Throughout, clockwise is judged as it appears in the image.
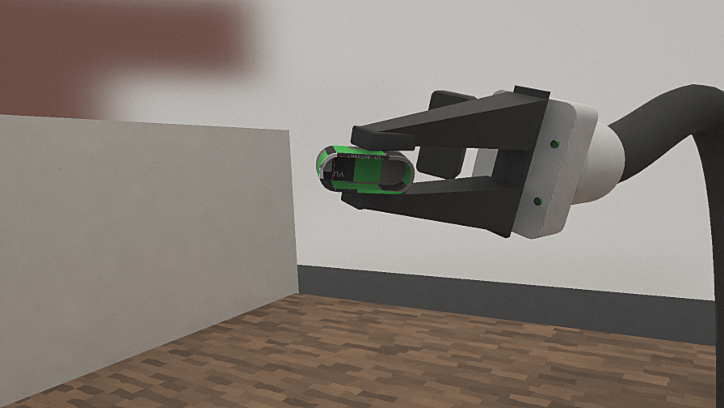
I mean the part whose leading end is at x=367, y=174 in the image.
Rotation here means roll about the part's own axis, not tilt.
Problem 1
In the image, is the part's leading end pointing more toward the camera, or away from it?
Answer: Toward

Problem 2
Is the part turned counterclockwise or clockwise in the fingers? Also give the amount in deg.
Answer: 4° counterclockwise
